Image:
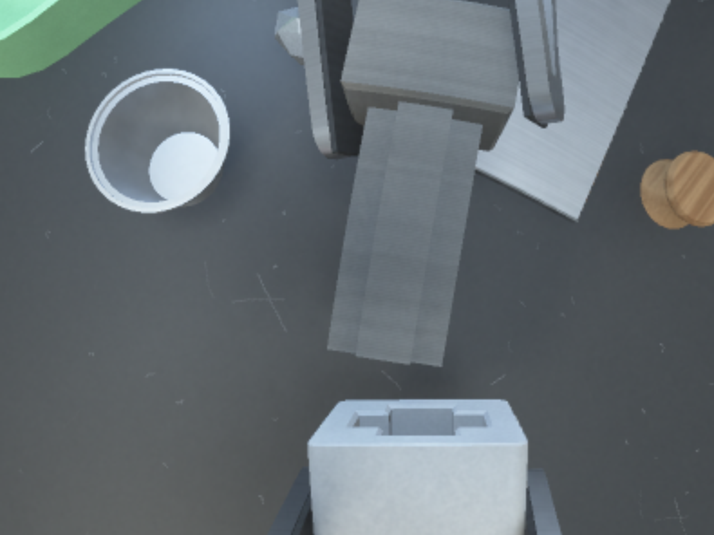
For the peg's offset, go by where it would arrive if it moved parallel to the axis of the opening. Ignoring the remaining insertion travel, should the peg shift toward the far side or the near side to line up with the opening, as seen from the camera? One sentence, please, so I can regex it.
It should shift toward the near side.

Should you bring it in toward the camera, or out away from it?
In toward the camera

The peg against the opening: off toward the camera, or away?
away

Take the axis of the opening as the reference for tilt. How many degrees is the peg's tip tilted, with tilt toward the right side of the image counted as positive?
-10°

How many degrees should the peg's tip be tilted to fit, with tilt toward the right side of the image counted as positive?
10°

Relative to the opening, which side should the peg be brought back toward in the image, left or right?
Right

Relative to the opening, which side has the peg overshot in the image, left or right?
Left

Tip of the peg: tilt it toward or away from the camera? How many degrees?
Away, 3°

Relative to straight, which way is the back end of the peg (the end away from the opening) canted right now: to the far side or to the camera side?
Far side
